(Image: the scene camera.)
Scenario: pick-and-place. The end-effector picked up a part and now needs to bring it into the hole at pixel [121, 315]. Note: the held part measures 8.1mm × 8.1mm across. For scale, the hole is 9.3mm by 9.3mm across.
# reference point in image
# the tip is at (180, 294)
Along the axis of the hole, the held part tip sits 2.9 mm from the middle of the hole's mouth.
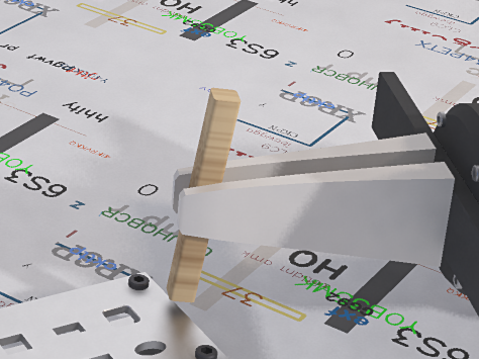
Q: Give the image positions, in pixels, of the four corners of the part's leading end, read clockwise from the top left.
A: (165, 285), (190, 287), (195, 302), (169, 300)
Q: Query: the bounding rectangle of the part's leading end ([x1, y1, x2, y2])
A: [165, 285, 195, 302]
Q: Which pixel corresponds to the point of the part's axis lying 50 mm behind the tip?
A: (212, 155)
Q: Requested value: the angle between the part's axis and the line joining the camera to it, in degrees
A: 57°
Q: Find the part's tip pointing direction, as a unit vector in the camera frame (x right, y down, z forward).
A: [-0.17, 0.90, 0.40]
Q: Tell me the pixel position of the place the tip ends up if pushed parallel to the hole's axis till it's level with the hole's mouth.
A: (179, 301)
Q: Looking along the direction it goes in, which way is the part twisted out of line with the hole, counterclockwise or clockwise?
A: It's twisted 22° clockwise out of line.
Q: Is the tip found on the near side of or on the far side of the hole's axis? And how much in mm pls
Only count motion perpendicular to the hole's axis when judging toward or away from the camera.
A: far side, 10.3 mm
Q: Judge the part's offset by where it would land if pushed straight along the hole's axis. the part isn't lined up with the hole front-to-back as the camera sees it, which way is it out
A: back, away from the camera
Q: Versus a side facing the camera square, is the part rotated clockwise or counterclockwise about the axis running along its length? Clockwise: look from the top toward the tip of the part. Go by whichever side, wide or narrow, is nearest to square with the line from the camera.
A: counterclockwise
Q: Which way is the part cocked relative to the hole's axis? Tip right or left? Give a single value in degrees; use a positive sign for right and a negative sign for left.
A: -7
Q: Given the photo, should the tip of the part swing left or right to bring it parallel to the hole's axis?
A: right
